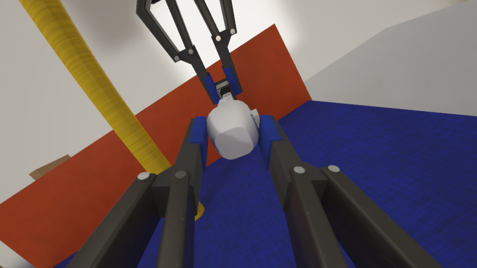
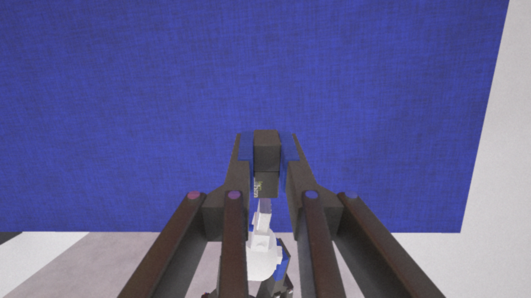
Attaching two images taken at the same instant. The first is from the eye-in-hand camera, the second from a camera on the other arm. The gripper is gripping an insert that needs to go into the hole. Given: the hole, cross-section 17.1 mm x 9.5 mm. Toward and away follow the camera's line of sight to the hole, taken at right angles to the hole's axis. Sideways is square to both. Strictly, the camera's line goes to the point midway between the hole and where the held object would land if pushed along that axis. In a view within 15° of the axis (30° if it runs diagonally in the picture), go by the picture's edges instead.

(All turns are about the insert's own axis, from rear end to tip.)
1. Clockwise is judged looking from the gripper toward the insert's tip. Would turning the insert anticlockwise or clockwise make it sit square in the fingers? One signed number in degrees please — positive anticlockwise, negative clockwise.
-23.4
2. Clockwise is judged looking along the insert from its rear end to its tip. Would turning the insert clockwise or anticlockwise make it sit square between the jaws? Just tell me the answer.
Clockwise
